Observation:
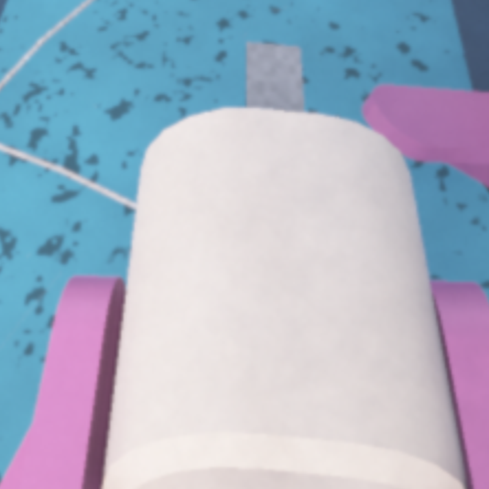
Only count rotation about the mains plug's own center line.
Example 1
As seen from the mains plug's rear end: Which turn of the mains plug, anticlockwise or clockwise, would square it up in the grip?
Anticlockwise
